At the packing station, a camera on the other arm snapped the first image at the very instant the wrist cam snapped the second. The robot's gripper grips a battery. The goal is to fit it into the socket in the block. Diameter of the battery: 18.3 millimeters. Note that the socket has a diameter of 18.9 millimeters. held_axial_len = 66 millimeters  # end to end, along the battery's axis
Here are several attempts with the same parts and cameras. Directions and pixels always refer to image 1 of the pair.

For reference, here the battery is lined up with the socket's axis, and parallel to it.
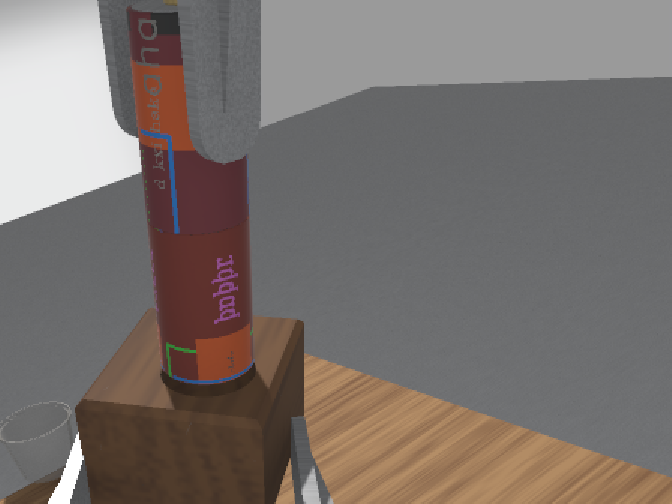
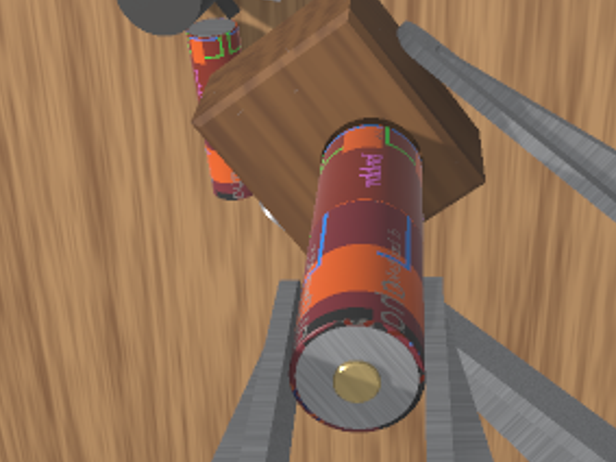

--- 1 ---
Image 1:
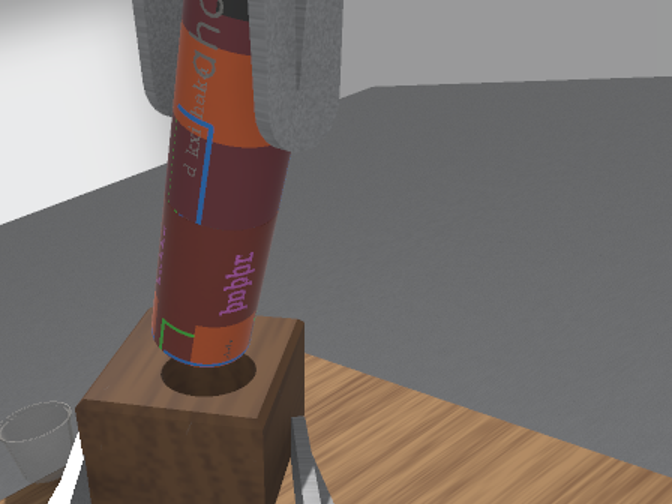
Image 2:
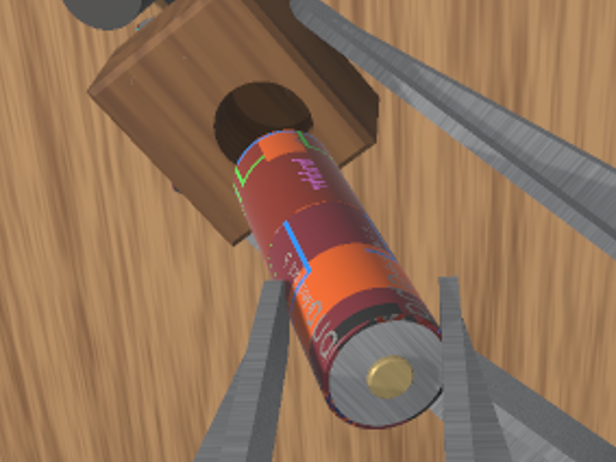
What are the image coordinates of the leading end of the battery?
[201, 332]
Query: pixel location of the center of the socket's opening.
[208, 370]
